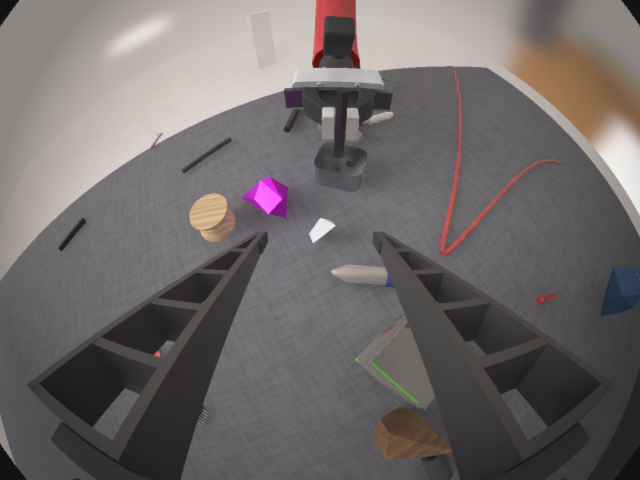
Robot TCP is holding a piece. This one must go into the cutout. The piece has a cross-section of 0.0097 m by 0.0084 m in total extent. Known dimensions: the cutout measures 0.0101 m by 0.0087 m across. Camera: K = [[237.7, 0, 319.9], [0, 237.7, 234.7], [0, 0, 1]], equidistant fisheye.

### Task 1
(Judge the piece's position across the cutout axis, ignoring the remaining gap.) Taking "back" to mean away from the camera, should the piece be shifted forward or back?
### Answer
forward

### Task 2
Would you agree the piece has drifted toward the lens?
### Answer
No

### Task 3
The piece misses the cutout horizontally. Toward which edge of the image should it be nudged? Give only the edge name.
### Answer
right

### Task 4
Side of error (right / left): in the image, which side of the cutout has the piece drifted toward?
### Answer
Left

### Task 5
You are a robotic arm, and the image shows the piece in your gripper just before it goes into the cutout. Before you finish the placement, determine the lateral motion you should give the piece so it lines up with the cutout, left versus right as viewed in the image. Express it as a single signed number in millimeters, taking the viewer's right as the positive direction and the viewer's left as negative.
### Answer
+11.2 mm

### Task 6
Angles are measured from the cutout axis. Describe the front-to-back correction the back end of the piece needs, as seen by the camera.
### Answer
Leaning toward the camera

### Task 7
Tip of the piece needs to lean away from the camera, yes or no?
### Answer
Yes
